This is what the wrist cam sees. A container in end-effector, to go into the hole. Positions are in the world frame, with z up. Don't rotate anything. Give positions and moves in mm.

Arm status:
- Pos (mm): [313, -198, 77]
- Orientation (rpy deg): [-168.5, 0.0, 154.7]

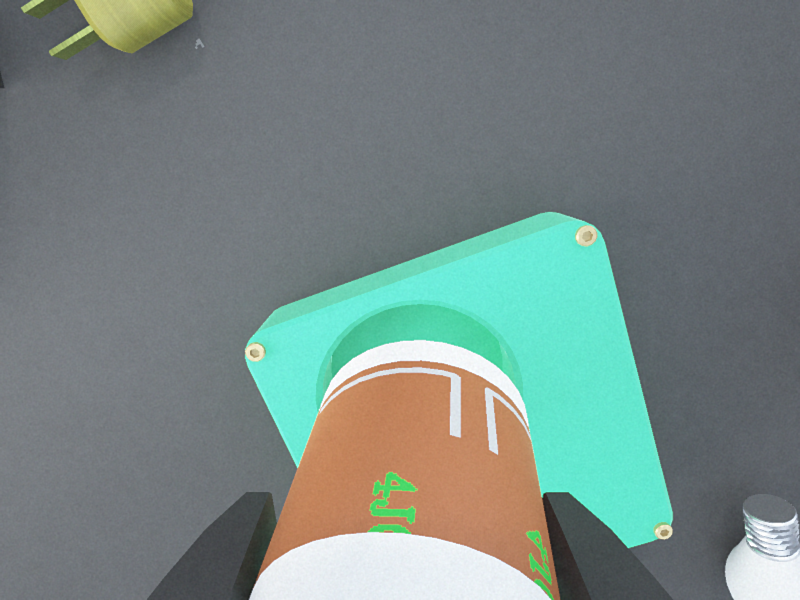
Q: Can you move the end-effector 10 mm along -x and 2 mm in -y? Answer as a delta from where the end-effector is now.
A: [-10, -2, 0]

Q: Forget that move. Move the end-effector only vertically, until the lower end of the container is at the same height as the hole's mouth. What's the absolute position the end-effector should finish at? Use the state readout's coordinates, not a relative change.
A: [313, -198, 58]
